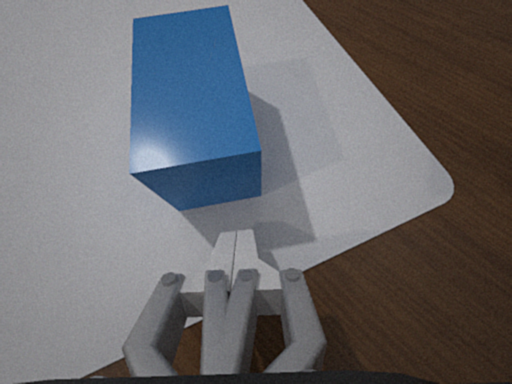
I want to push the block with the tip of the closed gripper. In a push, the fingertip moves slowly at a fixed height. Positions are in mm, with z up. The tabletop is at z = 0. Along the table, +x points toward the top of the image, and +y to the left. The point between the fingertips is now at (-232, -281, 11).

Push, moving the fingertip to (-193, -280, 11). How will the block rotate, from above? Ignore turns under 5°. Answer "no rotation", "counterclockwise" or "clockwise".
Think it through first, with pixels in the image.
The push goes from (238, 241) to (237, 166).
In the image, it goes mostly up.
The center of mass is at (202, 114). Projected to the push's height, it's at (207, 130).
The push's line passes right of the center of mass.
Pushing up, right of the center of mass, turns it counterclockwise.
Answer: counterclockwise

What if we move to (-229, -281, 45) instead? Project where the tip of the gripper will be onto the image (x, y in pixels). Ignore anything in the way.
(227, 217)
